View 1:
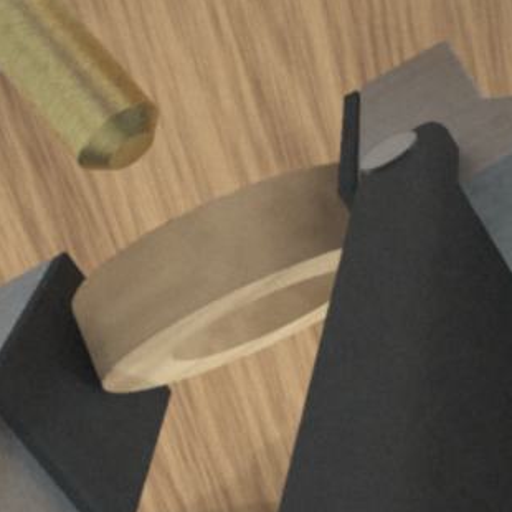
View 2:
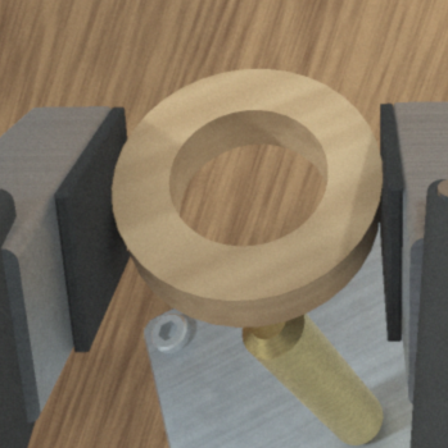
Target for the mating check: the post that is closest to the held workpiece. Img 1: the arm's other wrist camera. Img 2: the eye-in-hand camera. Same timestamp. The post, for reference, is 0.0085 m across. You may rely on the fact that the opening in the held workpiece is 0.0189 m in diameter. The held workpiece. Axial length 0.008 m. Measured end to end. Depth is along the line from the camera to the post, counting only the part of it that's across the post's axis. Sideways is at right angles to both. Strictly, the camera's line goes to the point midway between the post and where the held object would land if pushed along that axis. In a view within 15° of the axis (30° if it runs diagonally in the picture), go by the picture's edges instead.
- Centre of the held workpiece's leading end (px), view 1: (234, 240)
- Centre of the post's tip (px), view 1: (131, 151)
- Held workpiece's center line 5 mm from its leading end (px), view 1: (254, 286)
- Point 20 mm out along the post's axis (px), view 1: (271, 316)
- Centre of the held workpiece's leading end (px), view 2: (255, 206)
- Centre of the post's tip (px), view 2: (268, 321)
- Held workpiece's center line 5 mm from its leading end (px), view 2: (251, 187)
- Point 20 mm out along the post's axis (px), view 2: (204, 252)
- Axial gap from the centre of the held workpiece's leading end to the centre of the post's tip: 9.0 mm
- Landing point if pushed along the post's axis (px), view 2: (279, 238)
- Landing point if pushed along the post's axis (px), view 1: (178, 174)

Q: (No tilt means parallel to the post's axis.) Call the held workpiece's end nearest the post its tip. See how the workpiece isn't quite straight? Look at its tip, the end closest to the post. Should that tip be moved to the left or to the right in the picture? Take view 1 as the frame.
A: Left

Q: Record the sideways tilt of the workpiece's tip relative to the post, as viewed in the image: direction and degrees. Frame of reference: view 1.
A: Right, 16°

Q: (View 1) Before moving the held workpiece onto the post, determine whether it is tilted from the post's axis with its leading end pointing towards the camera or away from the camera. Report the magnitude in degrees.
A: Towards, 3°

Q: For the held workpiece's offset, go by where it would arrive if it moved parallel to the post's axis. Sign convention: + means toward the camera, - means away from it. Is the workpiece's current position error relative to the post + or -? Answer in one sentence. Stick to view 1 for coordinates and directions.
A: The error is -.

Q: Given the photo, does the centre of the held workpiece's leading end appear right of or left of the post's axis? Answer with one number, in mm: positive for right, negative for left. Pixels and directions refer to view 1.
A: 1.9

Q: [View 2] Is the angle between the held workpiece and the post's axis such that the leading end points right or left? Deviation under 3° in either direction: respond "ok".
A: Left

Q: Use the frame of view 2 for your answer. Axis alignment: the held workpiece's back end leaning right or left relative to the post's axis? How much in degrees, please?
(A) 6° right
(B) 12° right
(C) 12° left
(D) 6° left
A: B
